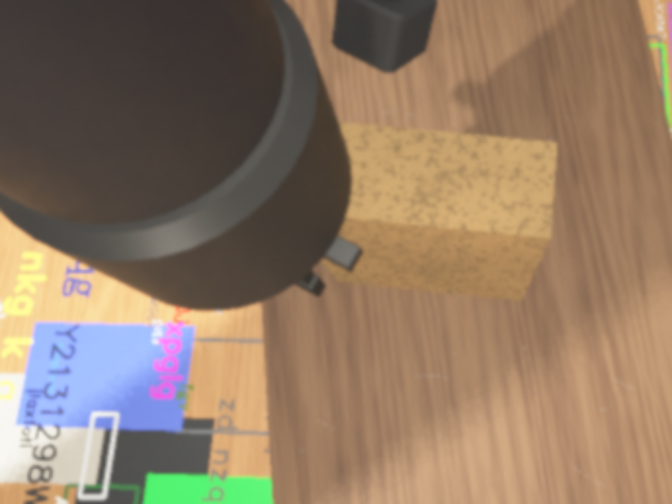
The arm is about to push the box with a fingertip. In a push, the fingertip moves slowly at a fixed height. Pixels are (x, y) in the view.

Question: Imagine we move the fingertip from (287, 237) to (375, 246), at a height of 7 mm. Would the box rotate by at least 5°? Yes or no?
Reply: No
